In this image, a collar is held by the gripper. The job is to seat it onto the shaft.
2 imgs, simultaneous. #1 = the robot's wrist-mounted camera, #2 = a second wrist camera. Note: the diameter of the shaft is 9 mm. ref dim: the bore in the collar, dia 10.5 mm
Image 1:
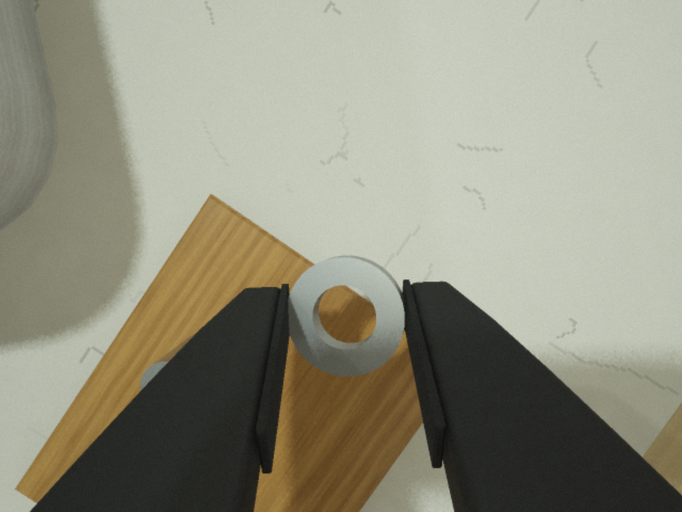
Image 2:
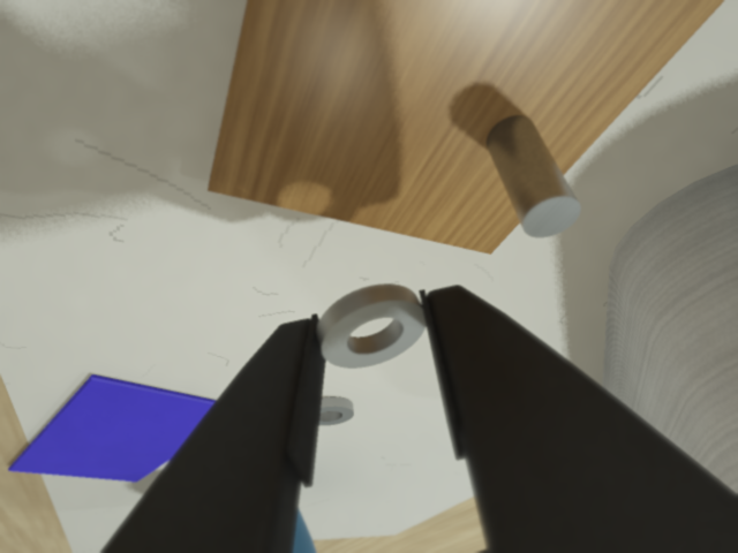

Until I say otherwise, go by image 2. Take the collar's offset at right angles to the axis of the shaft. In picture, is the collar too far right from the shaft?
No
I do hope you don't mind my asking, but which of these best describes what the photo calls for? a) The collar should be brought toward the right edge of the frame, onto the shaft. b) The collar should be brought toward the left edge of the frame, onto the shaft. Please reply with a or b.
a
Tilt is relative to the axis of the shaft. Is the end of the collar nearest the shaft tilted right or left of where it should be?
left
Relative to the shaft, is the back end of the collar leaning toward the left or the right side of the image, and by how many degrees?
Toward the right side, 11 degrees
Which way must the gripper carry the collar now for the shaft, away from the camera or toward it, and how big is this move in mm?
Toward the camera, 9.7 mm.
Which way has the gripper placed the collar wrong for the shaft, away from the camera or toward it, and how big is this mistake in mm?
Away from the camera, 9.7 mm.
